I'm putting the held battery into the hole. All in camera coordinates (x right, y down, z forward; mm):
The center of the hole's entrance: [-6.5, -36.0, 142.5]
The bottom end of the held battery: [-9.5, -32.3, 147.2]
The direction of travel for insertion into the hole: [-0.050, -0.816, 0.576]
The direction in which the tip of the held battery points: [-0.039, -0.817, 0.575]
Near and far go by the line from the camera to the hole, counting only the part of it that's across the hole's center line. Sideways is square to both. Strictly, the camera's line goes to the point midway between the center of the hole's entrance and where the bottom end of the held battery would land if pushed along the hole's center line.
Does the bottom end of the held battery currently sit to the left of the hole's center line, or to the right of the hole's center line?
Left
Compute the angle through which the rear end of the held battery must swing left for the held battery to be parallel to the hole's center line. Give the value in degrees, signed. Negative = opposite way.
-0.6
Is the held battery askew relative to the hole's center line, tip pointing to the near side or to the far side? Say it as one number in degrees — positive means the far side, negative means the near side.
-0.1
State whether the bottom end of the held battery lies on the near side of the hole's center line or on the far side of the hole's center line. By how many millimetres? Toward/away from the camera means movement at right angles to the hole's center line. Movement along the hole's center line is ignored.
Far side, 6 mm
